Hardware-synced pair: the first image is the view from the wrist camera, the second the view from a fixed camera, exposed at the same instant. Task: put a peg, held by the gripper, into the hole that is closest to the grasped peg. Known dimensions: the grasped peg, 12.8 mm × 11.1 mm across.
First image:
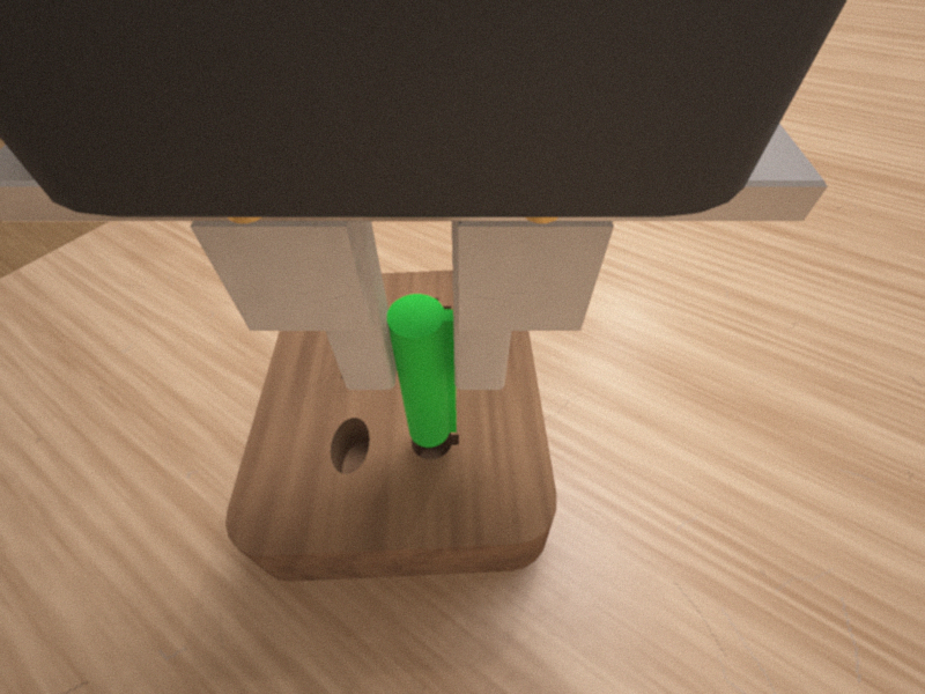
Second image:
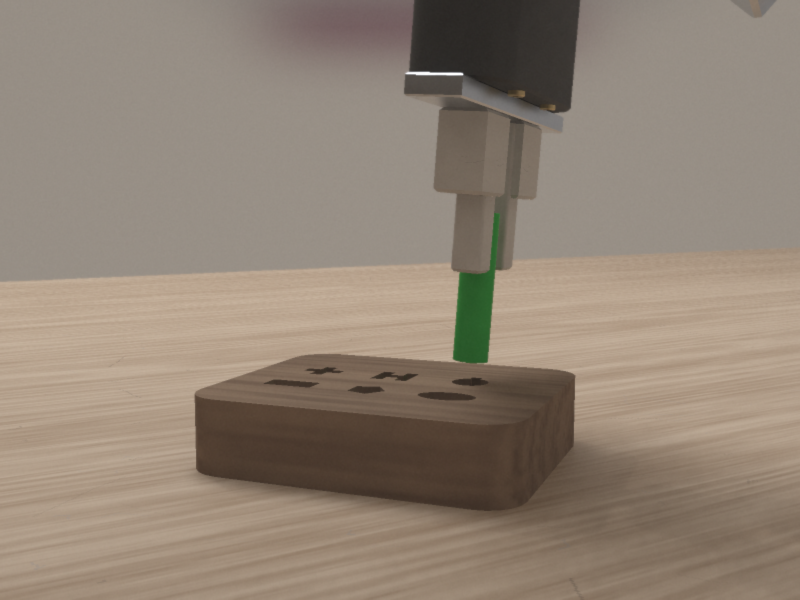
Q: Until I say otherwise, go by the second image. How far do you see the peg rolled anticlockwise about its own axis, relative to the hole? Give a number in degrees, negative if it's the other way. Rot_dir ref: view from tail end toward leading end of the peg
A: -2
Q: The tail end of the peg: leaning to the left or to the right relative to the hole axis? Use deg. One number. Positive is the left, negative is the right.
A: -4
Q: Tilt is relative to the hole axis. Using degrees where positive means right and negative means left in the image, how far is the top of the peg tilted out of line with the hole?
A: 4°
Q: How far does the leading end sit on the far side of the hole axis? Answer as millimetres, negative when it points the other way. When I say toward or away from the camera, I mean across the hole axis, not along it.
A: -0.1
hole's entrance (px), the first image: (431, 440)
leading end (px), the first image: (429, 427)
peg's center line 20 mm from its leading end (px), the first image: (424, 388)
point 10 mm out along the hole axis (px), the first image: (428, 421)
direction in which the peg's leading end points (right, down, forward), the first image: [0.00, 0.60, 0.80]
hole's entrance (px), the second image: (470, 382)
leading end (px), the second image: (470, 360)
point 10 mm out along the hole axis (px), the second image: (470, 350)
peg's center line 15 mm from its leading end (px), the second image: (474, 312)
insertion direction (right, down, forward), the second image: [0.00, 0.99, 0.11]
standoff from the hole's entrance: 6.9 mm
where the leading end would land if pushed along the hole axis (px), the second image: (470, 382)
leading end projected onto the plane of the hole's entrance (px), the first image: (431, 440)
